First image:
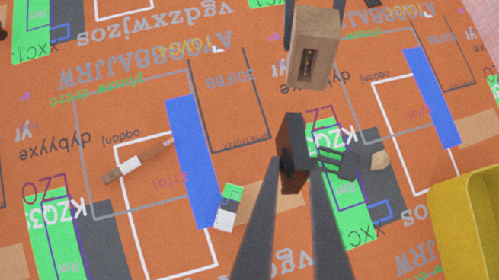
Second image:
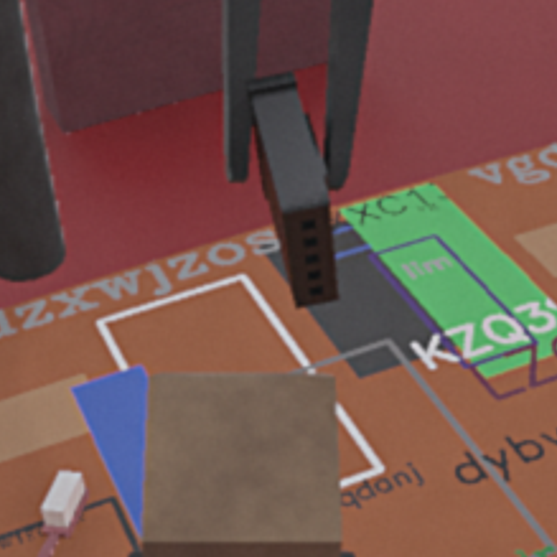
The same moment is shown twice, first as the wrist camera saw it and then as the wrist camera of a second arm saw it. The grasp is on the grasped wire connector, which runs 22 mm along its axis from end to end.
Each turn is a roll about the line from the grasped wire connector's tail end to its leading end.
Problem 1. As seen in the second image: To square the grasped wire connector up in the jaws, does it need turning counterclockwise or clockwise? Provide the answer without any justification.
Clockwise
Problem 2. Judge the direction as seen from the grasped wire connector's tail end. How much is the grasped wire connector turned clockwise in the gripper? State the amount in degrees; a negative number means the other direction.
14
